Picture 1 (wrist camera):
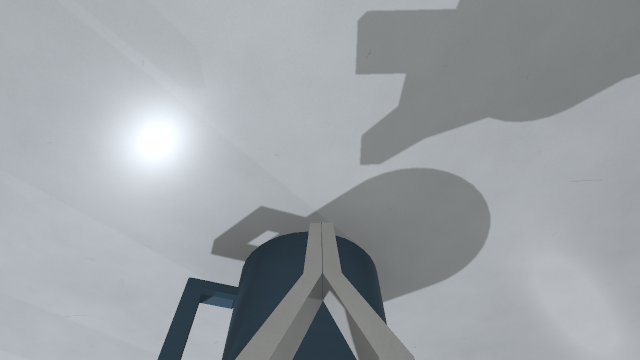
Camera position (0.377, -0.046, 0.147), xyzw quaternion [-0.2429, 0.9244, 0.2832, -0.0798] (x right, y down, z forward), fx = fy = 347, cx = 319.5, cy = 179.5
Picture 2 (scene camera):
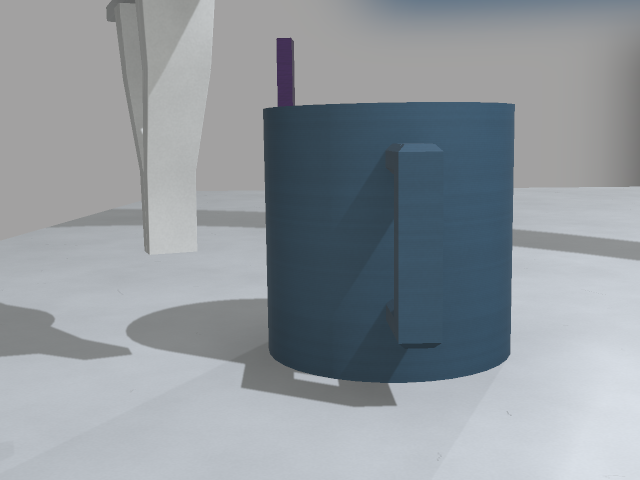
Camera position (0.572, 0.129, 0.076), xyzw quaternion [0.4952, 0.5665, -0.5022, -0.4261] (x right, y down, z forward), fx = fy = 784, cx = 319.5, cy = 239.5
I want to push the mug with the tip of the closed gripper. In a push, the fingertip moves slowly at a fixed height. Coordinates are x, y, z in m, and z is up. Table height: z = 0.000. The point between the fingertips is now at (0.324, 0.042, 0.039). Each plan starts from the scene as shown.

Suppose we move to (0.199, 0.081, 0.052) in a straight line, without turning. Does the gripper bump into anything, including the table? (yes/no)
yes

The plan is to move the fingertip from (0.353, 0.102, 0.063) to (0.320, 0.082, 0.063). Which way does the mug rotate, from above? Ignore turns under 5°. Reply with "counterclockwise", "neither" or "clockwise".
clockwise

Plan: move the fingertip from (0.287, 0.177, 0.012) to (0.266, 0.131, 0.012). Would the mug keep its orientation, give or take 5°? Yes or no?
No

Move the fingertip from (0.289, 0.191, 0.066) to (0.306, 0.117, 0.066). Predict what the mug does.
It slides, and turns clockwise by about 10° (seen from above).

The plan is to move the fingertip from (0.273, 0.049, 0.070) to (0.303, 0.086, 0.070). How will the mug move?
It slides, and turns counterclockwise by about 15° (seen from above).

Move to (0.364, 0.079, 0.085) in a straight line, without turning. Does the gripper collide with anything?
No.

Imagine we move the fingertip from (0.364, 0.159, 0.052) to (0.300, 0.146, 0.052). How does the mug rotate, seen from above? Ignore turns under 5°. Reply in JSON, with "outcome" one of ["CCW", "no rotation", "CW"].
{"outcome": "CCW"}

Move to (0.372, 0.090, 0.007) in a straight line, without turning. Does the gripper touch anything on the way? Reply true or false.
false
